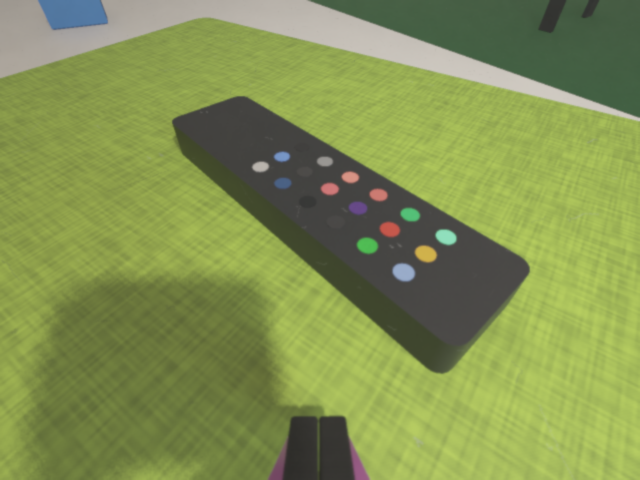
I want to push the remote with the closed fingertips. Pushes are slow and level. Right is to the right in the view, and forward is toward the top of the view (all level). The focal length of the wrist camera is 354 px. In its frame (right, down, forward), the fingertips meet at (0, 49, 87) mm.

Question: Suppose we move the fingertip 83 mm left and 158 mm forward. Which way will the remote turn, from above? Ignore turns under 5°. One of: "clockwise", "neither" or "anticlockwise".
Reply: neither
